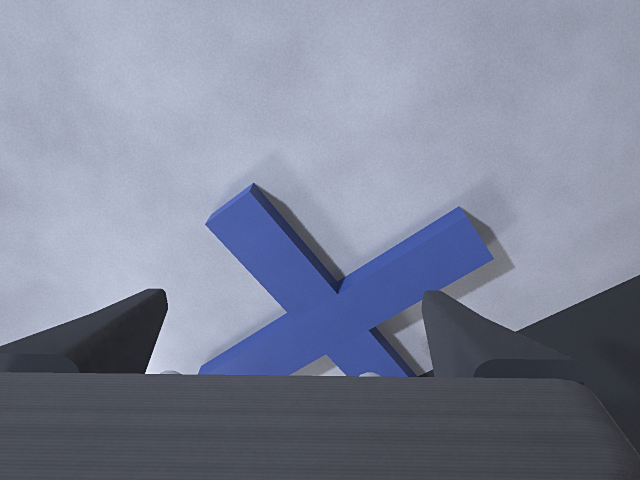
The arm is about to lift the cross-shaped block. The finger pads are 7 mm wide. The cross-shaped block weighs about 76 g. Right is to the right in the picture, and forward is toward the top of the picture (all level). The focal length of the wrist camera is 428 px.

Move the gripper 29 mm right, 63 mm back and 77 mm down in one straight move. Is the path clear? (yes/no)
no

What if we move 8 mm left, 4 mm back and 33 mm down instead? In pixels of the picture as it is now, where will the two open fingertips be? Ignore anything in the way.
(179, 256) and (382, 257)

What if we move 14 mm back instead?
(174, 337) and (417, 339)
